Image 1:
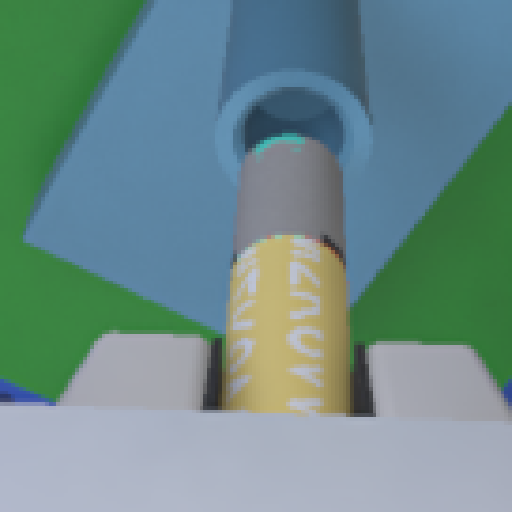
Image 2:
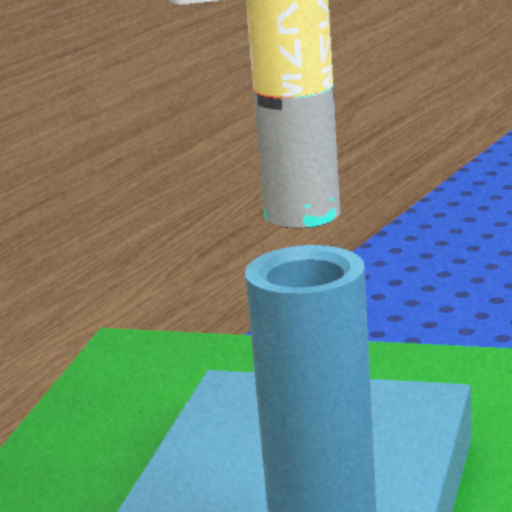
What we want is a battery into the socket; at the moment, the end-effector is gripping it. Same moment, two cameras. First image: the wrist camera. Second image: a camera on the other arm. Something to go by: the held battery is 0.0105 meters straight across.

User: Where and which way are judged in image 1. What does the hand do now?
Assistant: It's lined up and straight, so push it straight in.
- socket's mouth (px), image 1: [293, 140]
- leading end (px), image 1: [291, 178]
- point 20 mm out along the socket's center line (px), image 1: [291, 246]
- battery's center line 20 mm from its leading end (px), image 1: [288, 295]
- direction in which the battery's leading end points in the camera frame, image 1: [0.01, -0.65, 0.76]
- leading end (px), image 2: [302, 215]
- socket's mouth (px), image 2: [304, 268]
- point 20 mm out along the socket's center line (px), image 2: [294, 131]
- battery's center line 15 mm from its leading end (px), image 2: [294, 110]
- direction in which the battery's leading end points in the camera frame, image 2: [0.04, 0.89, 0.46]
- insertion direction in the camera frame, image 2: [0.04, 0.89, 0.46]
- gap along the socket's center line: 7.9 mm
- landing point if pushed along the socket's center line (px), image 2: [306, 268]
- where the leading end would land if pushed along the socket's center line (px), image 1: [291, 140]
